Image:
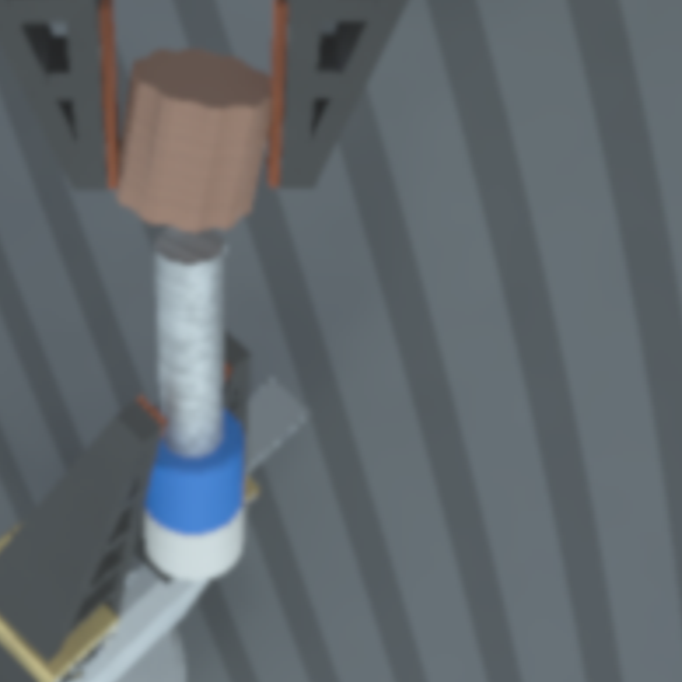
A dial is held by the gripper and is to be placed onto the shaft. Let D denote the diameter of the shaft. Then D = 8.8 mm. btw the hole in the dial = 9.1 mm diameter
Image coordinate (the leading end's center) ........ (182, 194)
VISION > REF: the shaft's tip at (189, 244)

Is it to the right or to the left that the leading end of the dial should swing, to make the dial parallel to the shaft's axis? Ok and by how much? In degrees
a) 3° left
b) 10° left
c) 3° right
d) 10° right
d
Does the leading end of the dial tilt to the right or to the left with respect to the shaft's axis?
left
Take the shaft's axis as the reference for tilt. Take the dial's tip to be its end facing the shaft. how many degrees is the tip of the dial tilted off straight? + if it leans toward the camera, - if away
+4°
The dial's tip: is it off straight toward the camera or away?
Toward, by 4°.
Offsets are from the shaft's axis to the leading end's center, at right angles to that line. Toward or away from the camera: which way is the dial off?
Toward the camera
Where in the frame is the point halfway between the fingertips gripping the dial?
(193, 175)
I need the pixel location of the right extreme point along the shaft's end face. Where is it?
(224, 243)
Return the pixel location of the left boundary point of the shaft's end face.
(154, 244)
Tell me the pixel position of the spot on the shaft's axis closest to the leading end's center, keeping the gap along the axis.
(189, 189)
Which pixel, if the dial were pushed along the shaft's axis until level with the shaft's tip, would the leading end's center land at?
(183, 249)
